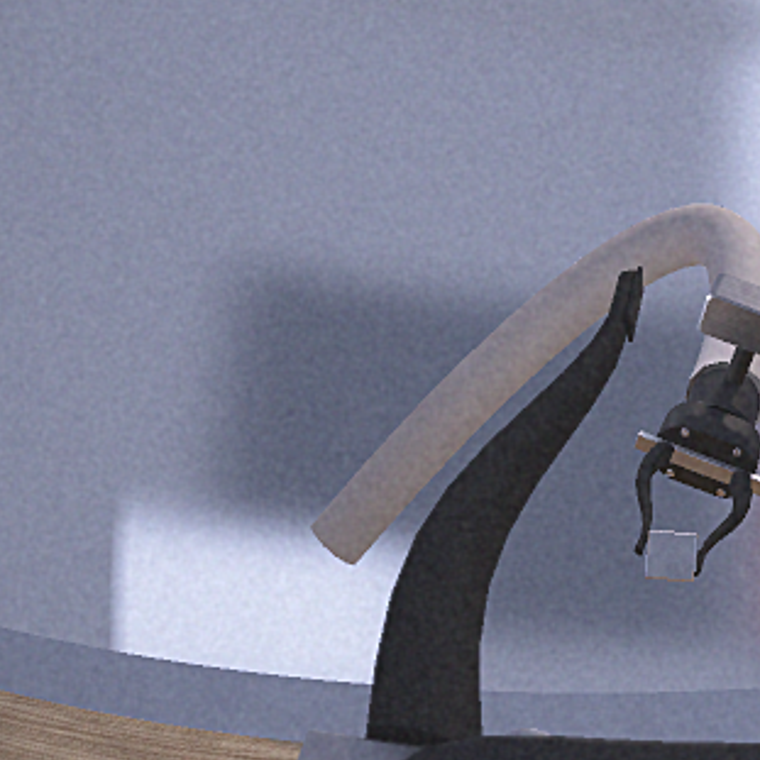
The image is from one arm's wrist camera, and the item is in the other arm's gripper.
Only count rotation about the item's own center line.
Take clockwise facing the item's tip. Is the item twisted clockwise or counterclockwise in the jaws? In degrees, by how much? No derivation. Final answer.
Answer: counterclockwise, 16°
